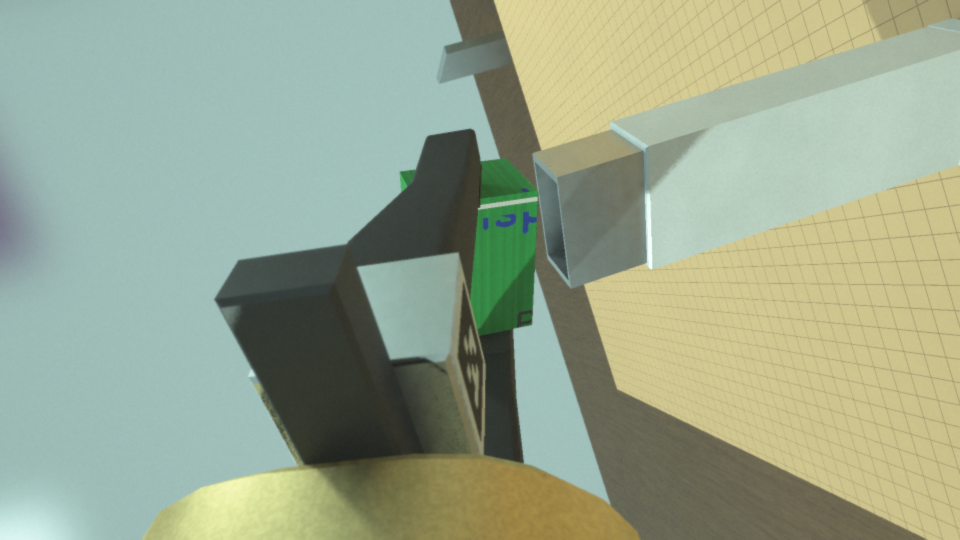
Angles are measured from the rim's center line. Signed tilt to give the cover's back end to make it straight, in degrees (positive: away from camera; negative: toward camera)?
+7°
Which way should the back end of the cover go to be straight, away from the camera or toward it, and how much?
Away from the camera, 7 degrees.
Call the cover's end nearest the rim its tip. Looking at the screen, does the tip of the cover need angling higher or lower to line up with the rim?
Higher
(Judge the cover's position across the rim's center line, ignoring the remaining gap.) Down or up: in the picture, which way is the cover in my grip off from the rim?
down
